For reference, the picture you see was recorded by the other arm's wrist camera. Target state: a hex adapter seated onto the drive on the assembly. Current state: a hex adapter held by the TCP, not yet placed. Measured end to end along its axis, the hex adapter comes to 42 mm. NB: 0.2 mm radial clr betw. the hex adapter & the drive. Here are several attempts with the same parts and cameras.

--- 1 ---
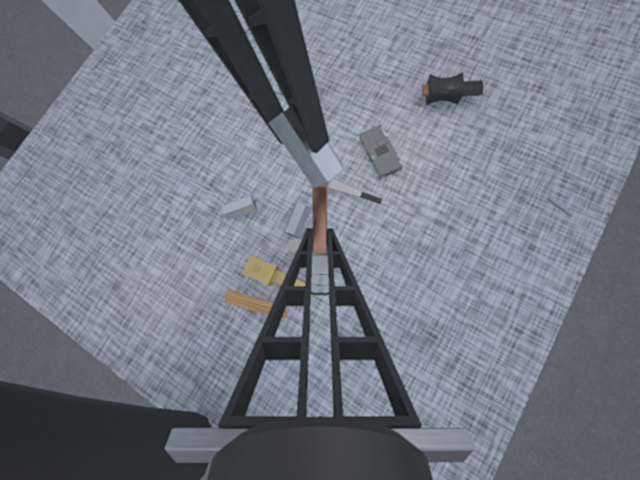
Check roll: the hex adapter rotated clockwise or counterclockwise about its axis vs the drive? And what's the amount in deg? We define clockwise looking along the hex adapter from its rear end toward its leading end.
Clockwise, 27°
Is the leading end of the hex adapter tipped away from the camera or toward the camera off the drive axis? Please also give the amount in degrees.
Toward, 3°
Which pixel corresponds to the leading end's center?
(328, 175)

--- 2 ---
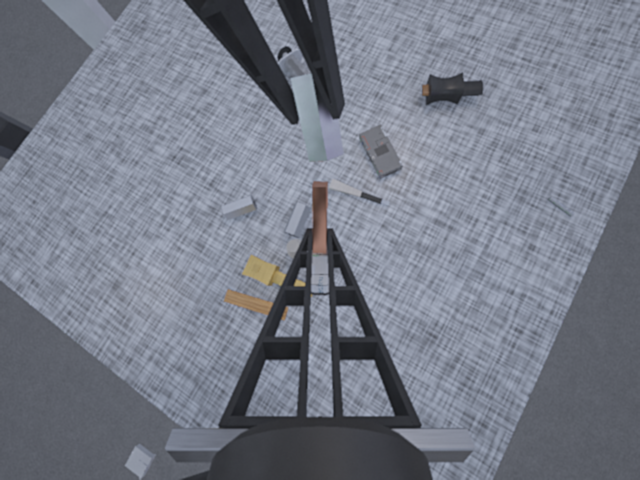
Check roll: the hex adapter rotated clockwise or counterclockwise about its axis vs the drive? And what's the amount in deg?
Clockwise, 21°
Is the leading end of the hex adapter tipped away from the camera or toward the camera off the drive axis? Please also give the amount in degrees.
Toward, 1°
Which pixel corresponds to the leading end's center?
(325, 155)

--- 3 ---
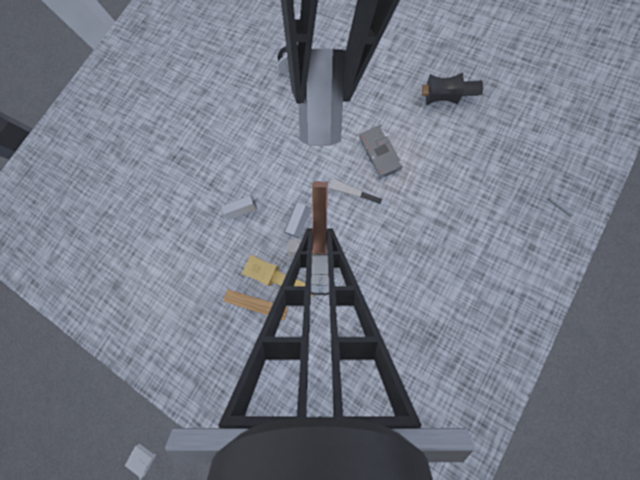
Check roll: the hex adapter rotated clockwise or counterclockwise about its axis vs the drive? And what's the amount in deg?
0°
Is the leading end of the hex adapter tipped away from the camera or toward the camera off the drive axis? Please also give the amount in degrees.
0°
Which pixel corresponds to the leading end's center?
(320, 141)

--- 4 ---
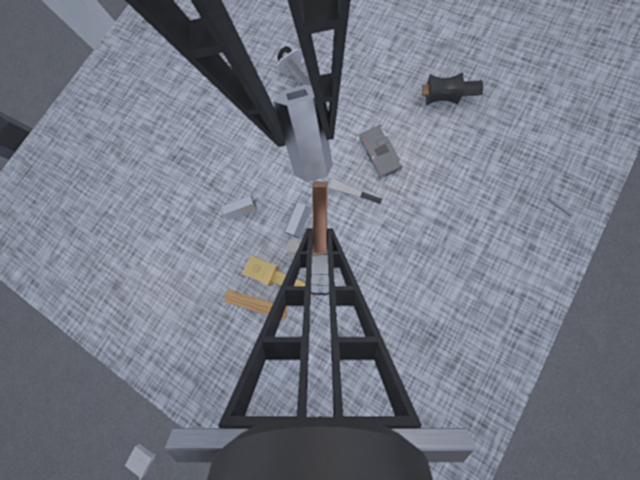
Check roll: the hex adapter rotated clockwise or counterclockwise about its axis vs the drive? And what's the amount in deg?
Counterclockwise, 15°
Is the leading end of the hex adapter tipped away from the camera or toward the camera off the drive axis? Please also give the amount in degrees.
Away, 14°
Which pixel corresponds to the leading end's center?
(313, 170)

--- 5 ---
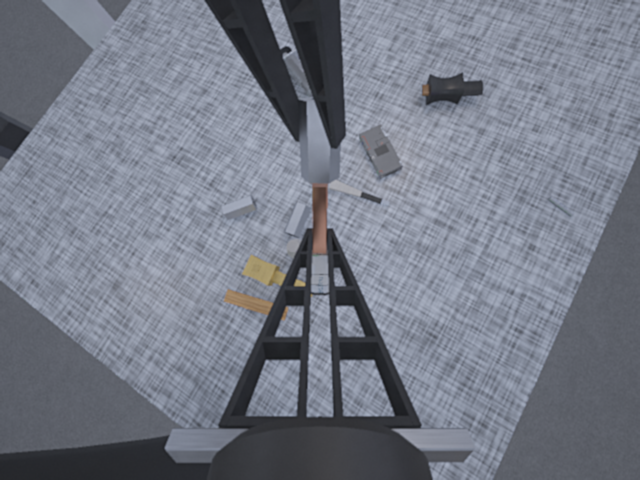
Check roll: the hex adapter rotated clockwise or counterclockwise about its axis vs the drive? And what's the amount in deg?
0°
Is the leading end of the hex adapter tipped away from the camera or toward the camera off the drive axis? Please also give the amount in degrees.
0°
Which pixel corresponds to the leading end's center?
(320, 177)
